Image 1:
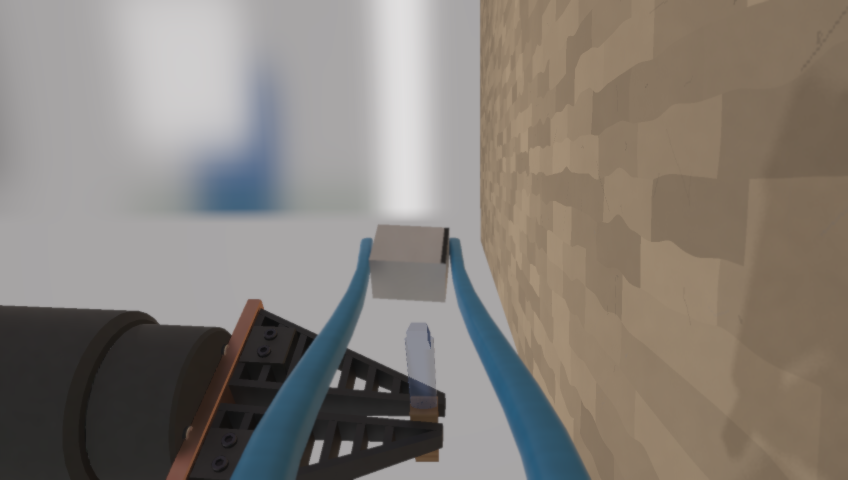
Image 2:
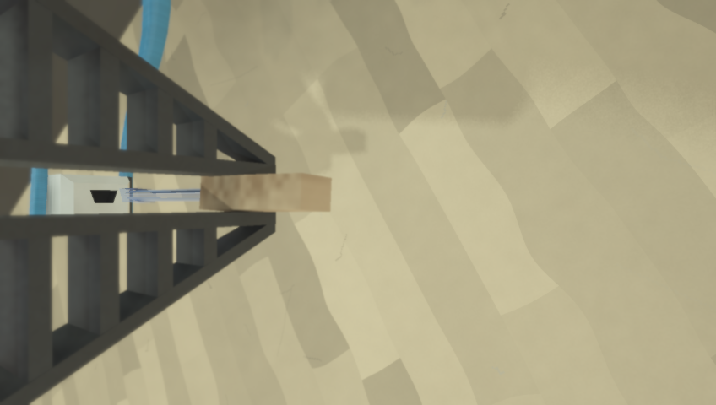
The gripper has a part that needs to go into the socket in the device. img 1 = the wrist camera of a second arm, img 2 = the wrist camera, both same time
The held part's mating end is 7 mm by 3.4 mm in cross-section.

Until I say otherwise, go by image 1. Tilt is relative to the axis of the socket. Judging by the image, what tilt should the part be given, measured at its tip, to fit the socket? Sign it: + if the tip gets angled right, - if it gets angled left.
2°
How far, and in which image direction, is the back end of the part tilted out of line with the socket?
2° to the right
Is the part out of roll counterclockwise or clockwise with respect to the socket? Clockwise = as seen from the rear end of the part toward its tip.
clockwise
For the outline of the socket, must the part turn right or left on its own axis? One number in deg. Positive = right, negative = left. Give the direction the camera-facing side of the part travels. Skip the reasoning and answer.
-4
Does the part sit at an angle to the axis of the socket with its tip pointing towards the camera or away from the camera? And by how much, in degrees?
0 degrees
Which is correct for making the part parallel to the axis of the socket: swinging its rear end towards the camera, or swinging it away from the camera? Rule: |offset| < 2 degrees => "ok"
ok
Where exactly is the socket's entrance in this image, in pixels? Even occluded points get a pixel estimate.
(413, 290)
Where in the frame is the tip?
(418, 326)
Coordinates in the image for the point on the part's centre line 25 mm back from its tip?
(422, 380)
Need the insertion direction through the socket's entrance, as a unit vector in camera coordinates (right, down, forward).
[-0.01, -0.78, -0.63]
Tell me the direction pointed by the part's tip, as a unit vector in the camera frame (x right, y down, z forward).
[-0.04, -0.78, -0.63]
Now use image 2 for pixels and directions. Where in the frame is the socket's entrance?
(104, 196)
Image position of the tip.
(131, 196)
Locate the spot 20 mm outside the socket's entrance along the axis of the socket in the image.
(138, 196)
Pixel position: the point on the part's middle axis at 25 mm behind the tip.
(184, 195)
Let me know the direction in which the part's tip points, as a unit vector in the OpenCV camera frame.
[-0.80, 0.00, 0.59]
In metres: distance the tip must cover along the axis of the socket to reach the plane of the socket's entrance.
0.014 m
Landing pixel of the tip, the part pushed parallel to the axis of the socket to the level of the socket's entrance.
(107, 196)
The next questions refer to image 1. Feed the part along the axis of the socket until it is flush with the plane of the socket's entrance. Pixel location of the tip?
(417, 291)
